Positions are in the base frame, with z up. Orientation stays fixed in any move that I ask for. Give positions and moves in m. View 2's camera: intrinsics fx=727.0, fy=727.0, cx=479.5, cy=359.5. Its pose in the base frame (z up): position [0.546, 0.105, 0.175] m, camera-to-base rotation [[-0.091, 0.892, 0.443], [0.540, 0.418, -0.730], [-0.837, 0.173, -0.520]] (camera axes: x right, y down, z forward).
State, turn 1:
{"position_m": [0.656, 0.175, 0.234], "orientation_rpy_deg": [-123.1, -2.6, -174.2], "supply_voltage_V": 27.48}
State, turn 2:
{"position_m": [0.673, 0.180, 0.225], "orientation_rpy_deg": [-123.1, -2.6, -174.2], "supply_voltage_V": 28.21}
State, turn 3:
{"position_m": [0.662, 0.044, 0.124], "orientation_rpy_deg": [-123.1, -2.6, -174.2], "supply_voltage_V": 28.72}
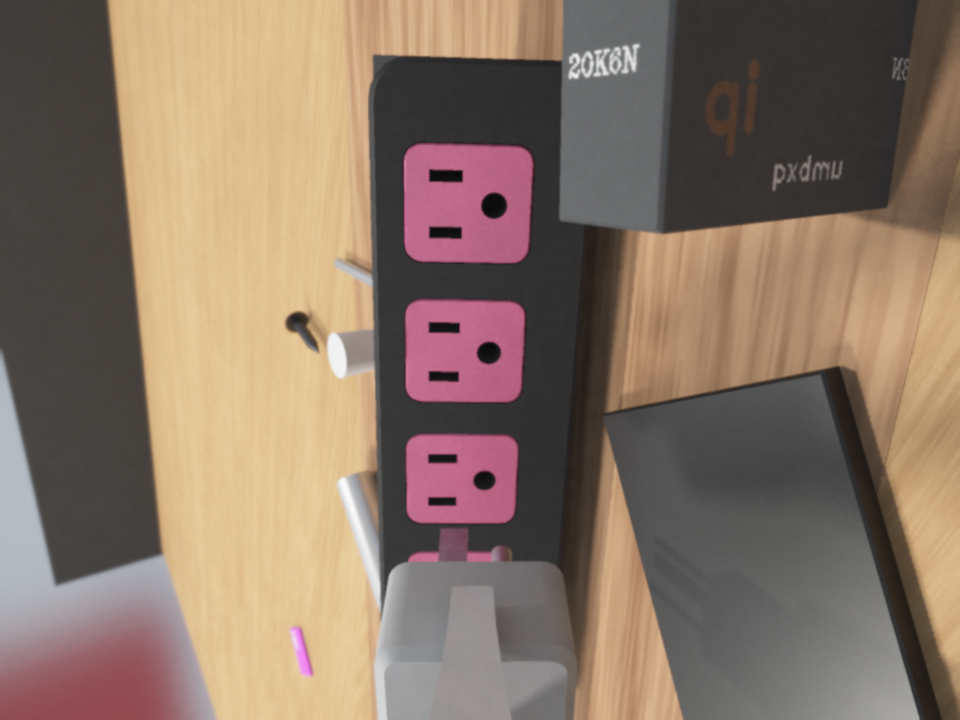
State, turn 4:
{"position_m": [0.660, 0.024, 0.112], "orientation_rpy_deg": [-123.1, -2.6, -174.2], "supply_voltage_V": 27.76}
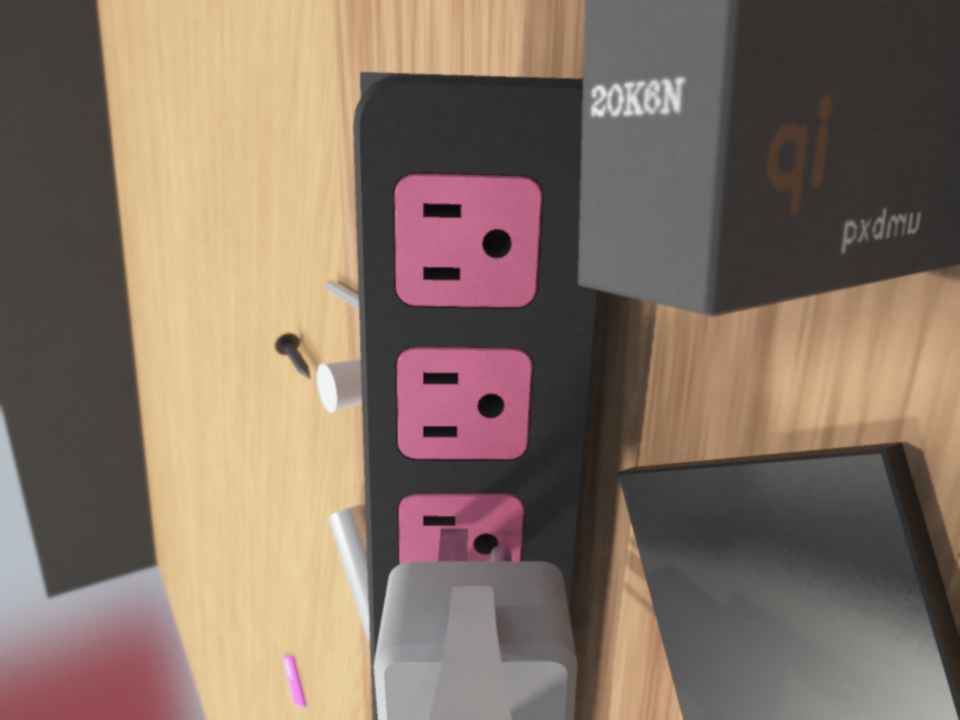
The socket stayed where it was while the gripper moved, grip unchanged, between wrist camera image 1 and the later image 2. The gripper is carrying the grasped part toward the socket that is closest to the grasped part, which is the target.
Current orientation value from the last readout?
[-123.1, -2.6, -174.2]
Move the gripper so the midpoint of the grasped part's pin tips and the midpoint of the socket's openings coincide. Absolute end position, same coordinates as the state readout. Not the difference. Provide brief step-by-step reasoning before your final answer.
Now at [0.660, 0.024, 0.112]
Move by [-0.002, -0.003, 0.003]
x: 0.660 - 0.002 = 0.658
y: 0.024 - 0.003 = 0.021
z: 0.112 + 0.003 = 0.115
=> [0.658, 0.021, 0.115]
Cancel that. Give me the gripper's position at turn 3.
[0.662, 0.044, 0.124]
